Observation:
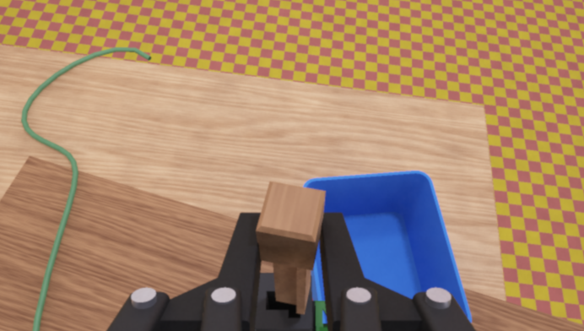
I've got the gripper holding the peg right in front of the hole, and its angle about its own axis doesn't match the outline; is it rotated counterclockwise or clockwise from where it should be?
It's rotated 12° clockwise from where it should be.
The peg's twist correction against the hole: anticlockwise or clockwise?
The twist correction is anticlockwise.
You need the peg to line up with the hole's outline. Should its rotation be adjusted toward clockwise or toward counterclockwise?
It should be adjusted toward counterclockwise.
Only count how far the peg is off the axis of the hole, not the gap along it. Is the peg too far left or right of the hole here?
right
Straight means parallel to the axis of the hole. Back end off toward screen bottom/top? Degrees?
Toward screen top, 5°
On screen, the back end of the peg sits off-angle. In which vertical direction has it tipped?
Up
